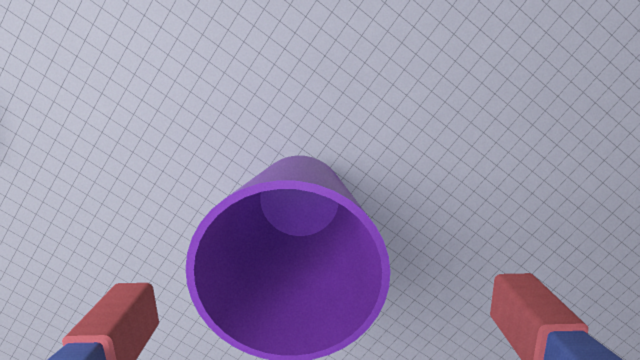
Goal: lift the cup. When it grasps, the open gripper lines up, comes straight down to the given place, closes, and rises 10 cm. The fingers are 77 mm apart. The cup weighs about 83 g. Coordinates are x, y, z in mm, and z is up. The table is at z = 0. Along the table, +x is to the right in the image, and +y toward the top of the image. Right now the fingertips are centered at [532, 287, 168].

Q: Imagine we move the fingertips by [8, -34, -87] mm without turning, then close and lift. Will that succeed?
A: Yes

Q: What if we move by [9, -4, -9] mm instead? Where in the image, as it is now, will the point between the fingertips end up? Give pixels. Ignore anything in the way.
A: [359, 293]

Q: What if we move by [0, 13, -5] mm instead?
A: [323, 240]

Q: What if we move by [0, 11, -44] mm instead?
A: [322, 191]
